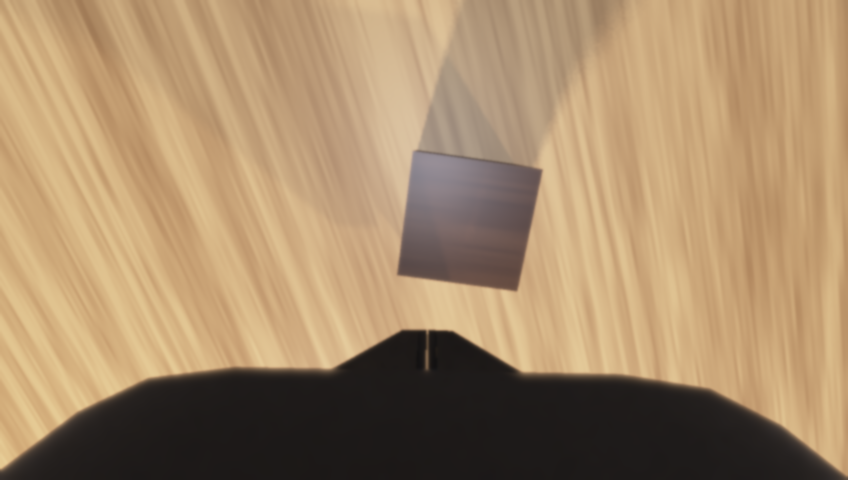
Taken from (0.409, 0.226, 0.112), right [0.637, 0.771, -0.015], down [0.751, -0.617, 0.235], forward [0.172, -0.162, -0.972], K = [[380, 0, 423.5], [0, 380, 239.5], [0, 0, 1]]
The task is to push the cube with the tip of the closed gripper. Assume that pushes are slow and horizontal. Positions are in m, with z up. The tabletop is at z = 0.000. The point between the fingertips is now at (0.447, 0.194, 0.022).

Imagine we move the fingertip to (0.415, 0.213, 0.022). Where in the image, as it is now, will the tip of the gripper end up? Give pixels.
(402, 200)

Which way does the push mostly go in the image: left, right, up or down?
up

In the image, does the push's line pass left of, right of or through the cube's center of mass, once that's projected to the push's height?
Left of it

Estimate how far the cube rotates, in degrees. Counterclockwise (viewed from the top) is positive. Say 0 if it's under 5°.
-35

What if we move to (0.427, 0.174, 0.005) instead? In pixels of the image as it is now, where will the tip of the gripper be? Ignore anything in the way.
(334, 305)

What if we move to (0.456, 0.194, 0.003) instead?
(446, 331)
